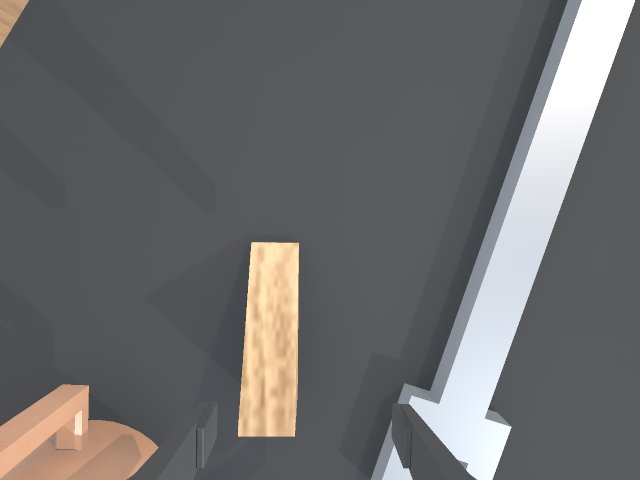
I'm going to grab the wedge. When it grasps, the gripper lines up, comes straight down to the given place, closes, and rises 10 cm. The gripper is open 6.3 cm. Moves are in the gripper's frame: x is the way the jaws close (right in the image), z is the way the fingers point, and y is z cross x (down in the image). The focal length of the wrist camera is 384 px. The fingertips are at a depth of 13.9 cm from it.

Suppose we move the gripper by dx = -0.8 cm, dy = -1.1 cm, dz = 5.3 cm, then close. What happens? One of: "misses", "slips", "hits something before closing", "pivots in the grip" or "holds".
holds

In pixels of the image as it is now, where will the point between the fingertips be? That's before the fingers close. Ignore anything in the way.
(290, 342)
